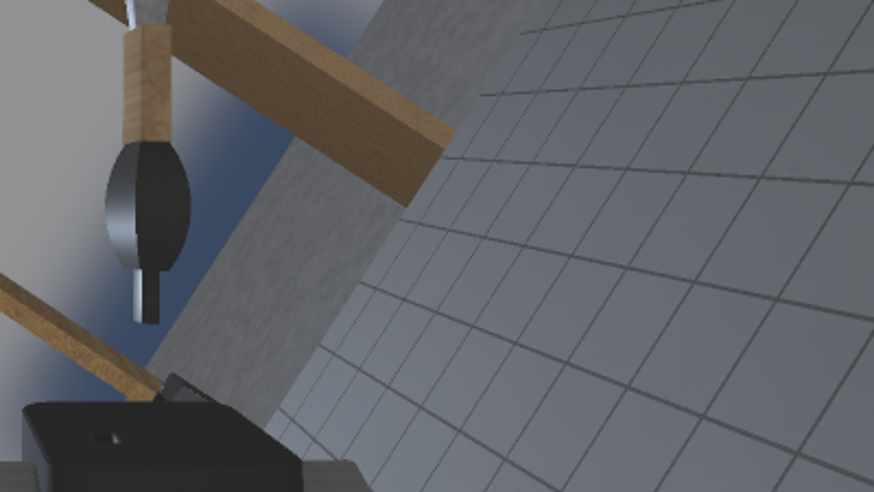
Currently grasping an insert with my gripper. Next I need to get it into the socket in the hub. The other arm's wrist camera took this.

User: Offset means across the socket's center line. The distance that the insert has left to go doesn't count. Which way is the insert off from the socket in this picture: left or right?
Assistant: right

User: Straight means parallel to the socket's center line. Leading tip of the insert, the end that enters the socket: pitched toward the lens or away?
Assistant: Toward the lens

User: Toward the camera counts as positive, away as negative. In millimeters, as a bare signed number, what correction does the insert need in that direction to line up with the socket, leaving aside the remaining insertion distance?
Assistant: 5.4

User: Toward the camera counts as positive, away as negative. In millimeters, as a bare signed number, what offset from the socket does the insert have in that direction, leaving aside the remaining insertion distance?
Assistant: -5.4
